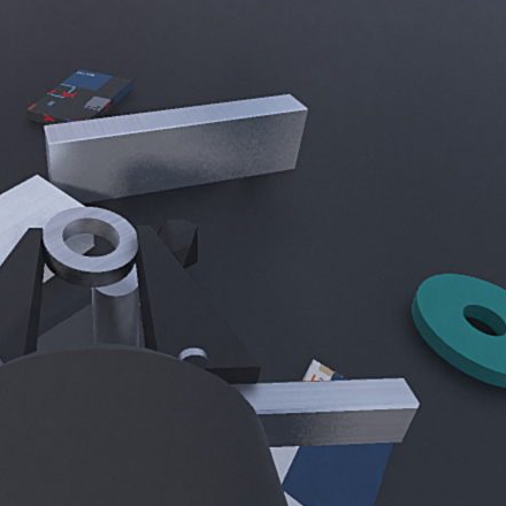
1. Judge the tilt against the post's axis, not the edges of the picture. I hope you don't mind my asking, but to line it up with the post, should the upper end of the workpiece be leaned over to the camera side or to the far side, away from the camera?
Camera side
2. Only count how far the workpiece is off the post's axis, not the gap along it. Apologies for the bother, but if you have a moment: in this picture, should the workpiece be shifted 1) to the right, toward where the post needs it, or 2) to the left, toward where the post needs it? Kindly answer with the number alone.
1
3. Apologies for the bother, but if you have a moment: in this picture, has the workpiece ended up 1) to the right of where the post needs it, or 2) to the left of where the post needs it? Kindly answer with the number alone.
2
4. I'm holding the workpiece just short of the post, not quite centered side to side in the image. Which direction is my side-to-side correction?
Rightward.
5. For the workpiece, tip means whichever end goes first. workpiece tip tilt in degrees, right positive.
-8
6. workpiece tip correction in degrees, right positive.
8
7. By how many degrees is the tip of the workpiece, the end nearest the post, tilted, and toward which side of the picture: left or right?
8° to the left
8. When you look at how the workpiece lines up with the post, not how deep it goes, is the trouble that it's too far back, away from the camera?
No
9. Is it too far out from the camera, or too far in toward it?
Too far in toward the camera, 2.8 mm.
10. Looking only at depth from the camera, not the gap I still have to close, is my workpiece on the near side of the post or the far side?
It's on the near side.
